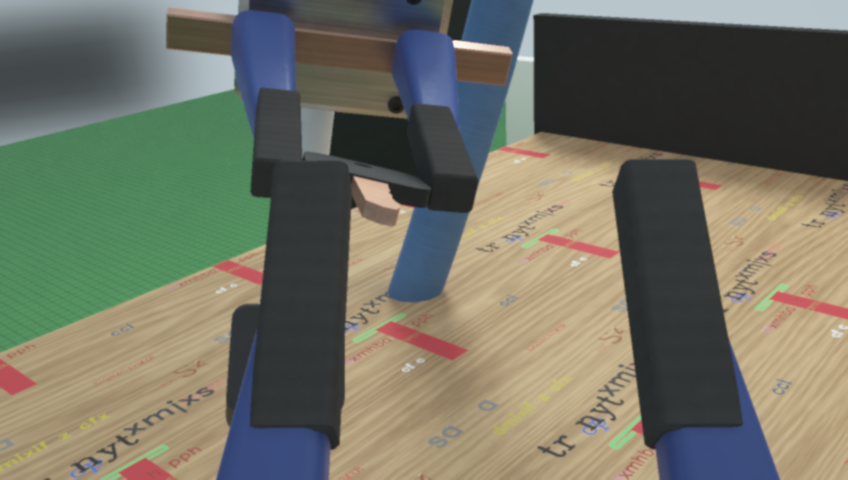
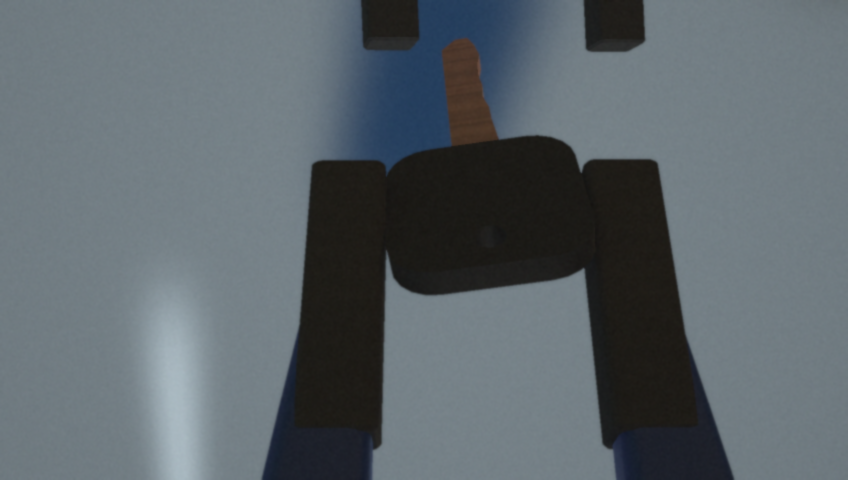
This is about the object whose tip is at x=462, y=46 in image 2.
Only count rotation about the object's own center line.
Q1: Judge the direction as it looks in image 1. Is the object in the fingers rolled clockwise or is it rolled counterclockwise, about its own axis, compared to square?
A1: clockwise
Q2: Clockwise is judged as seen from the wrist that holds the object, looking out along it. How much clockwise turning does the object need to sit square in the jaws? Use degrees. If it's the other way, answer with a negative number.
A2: 8
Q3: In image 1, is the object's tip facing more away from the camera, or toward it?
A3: toward
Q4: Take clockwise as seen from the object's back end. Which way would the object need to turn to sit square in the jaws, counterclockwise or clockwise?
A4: clockwise
